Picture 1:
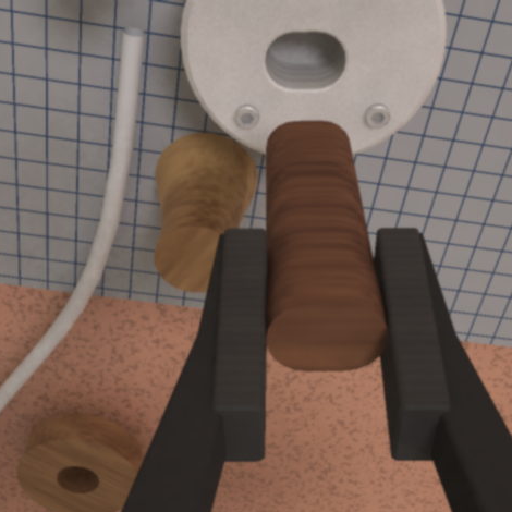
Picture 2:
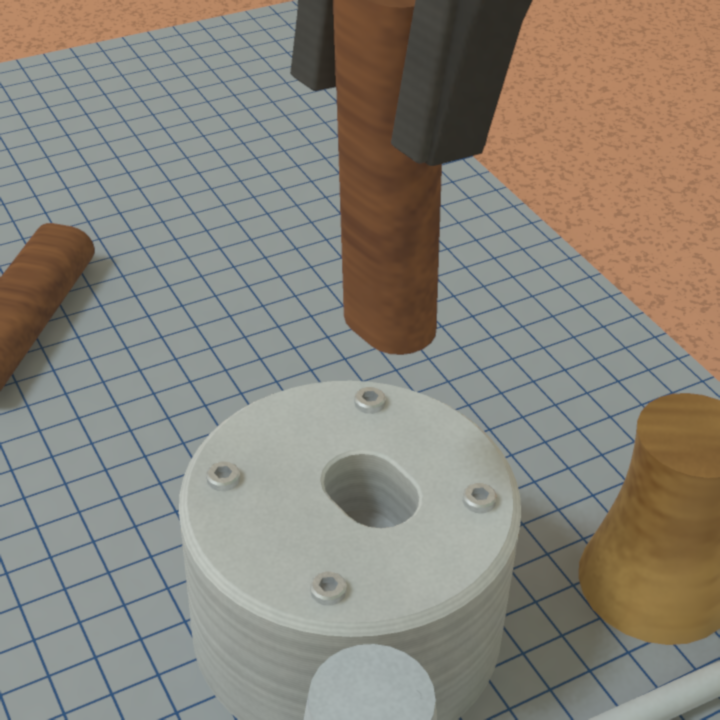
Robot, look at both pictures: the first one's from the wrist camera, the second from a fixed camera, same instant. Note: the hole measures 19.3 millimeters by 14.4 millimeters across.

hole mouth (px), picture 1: [305, 62]
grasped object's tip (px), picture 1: [308, 148]
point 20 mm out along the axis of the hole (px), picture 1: [308, 98]
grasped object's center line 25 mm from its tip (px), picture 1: [314, 212]
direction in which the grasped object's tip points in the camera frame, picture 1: [-0.02, -0.56, 0.83]
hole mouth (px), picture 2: [371, 487]
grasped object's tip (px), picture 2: [389, 322]
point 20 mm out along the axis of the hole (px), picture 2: [374, 408]
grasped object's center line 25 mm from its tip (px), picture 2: [389, 195]
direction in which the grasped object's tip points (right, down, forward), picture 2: [0.02, 0.74, 0.67]
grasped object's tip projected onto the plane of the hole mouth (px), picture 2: [381, 484]
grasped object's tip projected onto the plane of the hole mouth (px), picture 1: [303, 70]
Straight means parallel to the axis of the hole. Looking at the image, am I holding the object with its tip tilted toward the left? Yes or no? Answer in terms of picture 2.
No
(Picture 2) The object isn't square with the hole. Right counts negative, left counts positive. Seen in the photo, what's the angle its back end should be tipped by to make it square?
-2.3°
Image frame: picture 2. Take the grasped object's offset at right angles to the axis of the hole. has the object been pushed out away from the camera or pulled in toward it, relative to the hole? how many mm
pushed out away from the camera, 0.8 mm
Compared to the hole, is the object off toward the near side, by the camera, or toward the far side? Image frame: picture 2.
Toward the far side, 0.8 mm.
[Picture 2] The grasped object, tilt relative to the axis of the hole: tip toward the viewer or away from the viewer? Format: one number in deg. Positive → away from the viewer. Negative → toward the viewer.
1.0
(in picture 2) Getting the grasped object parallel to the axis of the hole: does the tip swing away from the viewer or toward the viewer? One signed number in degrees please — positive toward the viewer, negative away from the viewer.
1.0
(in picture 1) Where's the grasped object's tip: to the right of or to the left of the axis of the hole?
left
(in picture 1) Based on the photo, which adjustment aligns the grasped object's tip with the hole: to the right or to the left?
right
